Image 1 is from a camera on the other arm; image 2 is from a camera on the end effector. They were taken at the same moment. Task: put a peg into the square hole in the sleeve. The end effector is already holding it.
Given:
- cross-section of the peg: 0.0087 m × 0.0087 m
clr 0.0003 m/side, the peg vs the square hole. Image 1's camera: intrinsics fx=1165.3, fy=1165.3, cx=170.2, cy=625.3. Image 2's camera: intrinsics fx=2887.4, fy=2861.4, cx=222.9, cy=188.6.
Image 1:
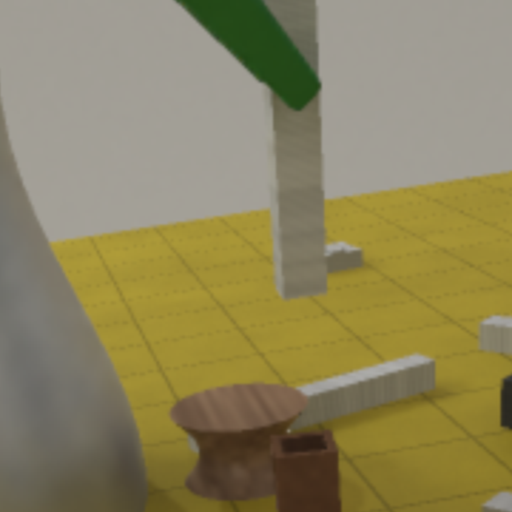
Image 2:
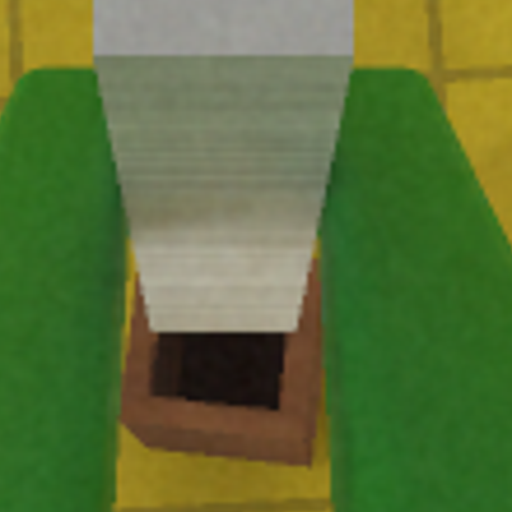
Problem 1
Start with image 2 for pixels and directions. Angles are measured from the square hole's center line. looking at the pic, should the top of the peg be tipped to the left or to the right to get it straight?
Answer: left

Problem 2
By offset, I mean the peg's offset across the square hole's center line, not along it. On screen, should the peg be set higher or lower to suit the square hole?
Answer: lower

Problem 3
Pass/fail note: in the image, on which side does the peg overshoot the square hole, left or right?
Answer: Right

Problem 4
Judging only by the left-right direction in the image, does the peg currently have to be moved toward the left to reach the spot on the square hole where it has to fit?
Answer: Yes

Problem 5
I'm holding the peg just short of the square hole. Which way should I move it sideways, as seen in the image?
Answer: Left.

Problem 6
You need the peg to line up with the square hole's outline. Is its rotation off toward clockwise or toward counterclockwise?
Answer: It's off toward counterclockwise.

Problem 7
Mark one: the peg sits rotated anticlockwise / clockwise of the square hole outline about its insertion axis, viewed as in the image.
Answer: anticlockwise

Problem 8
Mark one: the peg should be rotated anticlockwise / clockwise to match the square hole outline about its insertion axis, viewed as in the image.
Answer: clockwise
